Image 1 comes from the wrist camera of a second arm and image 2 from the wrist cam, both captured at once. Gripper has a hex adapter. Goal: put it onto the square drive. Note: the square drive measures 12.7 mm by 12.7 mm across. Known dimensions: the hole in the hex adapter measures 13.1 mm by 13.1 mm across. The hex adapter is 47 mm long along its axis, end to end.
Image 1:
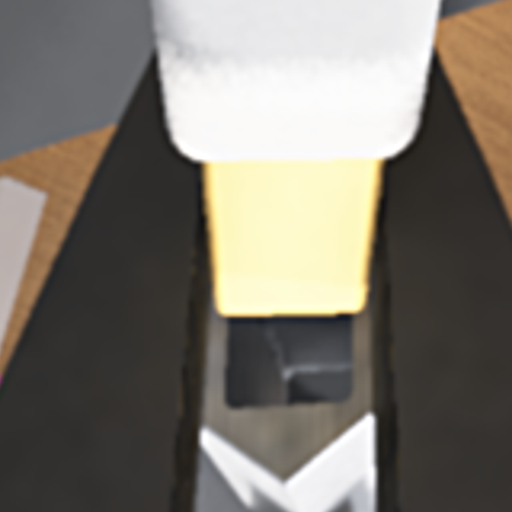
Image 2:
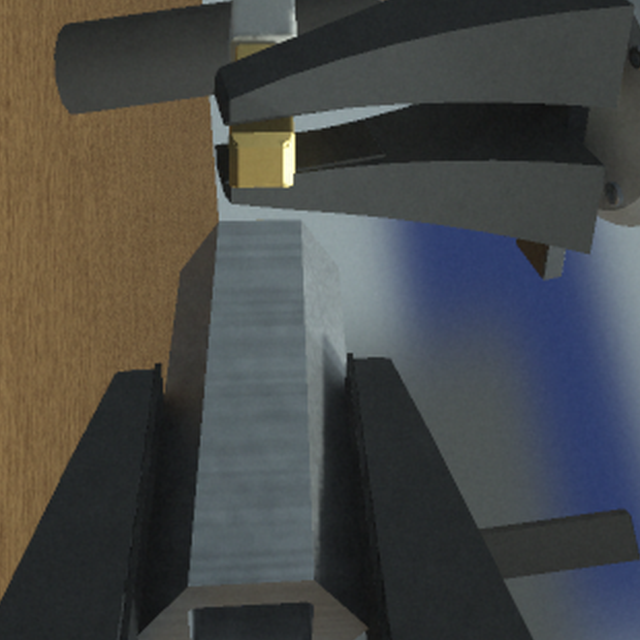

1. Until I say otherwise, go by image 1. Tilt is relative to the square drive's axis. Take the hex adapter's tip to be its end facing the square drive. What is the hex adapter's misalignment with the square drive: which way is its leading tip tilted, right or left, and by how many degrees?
Left, 8 degrees
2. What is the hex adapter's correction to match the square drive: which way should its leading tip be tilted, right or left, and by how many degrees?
Right, 8 degrees
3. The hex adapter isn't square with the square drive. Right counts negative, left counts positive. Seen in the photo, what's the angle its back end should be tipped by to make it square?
8°
